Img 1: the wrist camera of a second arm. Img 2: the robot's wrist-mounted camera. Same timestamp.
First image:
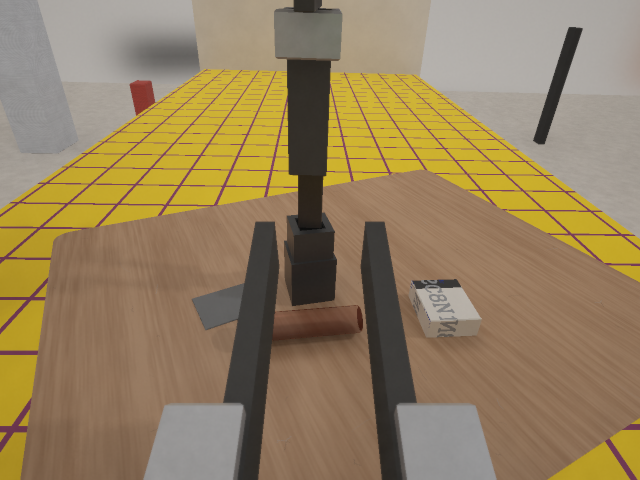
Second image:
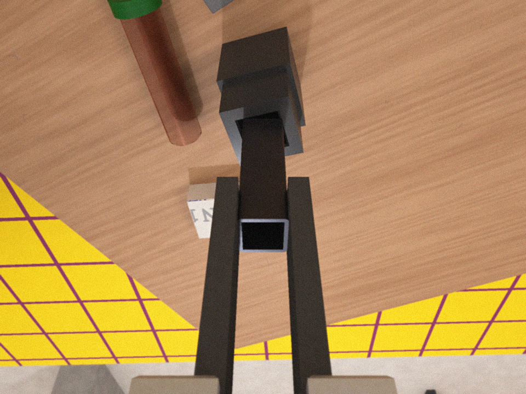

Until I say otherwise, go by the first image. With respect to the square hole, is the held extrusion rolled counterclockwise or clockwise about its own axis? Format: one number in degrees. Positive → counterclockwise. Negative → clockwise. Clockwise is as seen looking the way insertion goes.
-15
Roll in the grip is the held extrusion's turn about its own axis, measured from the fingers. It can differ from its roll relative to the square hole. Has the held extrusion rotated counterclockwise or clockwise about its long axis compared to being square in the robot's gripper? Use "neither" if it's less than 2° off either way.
neither
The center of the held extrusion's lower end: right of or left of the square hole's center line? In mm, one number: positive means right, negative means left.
0
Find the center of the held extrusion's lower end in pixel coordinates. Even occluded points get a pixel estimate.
(310, 222)
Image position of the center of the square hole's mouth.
(309, 223)
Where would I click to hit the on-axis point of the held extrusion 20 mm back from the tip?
(310, 194)
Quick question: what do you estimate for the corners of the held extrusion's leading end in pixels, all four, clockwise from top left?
(299, 216), (322, 217), (321, 228), (298, 227)
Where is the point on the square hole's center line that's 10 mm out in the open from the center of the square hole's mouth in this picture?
(310, 209)
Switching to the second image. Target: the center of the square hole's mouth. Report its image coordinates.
(262, 133)
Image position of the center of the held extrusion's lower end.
(262, 135)
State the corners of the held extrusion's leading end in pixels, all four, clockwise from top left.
(242, 118), (283, 118), (281, 150), (244, 150)
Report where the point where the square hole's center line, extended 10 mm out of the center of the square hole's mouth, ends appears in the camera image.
(262, 149)
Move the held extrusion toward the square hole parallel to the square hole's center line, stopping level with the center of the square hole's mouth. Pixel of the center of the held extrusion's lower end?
(262, 134)
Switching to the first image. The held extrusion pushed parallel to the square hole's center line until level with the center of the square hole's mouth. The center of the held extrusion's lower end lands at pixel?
(310, 223)
